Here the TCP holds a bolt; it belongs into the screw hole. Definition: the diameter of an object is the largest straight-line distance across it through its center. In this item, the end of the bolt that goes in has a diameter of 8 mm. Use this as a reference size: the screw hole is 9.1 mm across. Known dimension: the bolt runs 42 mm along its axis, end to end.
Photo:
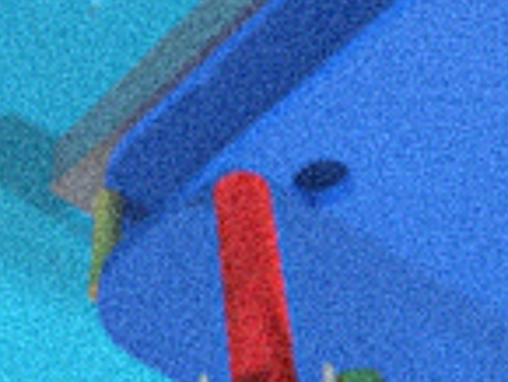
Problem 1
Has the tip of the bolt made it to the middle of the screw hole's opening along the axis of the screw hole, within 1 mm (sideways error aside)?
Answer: Yes
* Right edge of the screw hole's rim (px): (354, 178)
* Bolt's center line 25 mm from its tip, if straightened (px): (257, 330)
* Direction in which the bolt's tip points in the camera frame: [-0.05, -0.60, 0.80]
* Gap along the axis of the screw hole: 0.4 mm

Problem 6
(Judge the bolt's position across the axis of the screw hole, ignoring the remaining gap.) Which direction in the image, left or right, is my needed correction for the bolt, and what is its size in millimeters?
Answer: Right, 11.5 mm

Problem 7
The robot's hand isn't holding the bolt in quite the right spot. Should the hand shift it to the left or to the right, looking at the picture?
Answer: It should shift it to the right.
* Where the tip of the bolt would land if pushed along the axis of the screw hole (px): (241, 188)

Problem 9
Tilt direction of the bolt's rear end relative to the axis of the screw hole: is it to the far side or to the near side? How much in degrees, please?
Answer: Far side, 5 degrees

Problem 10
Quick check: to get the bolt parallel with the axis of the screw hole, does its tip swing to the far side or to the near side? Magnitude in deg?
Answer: Far side, 5 degrees
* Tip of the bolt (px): (241, 190)
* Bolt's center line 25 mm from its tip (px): (259, 340)
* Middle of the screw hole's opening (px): (322, 183)
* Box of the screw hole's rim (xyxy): [291, 159, 354, 207]
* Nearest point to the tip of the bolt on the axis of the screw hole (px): (323, 185)
